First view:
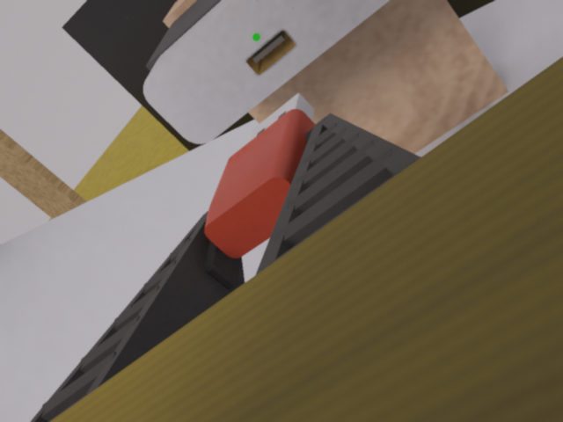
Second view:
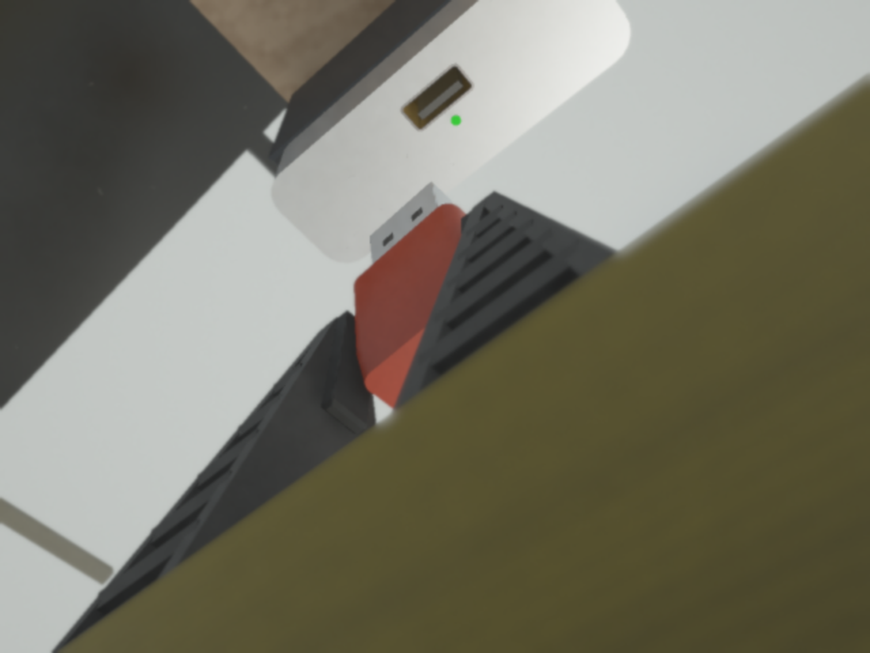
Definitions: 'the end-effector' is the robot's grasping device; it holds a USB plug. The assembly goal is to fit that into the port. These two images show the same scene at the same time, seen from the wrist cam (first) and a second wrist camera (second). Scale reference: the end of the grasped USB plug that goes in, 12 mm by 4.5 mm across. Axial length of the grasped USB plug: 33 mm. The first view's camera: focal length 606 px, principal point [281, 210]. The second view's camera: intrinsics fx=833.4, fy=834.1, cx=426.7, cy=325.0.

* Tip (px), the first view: [283, 119]
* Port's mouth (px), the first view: [270, 53]
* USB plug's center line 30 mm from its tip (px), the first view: [258, 206]
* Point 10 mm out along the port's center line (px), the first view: [268, 67]
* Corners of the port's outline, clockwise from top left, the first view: [245, 61], [283, 29], [296, 45], [258, 76]
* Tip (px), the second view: [410, 219]
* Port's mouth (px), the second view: [437, 98]
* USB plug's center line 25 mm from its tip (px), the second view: [428, 315]
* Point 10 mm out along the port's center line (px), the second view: [438, 117]
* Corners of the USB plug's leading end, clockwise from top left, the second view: [368, 236], [431, 180], [452, 201], [390, 255]
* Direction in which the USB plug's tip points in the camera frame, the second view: [-0.10, -0.55, 0.83]
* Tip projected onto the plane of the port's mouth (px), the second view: [411, 111]
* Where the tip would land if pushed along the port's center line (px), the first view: [289, 43]

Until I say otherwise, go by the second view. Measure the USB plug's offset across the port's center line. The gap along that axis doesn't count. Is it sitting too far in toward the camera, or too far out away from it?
Too far out away from it

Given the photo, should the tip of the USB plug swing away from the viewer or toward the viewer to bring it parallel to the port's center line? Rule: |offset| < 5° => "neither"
neither

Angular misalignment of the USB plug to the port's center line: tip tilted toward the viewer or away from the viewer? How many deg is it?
0°

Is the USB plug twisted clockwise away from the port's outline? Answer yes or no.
No

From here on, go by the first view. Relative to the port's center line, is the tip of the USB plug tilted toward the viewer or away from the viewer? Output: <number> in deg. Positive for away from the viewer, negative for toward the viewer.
-1
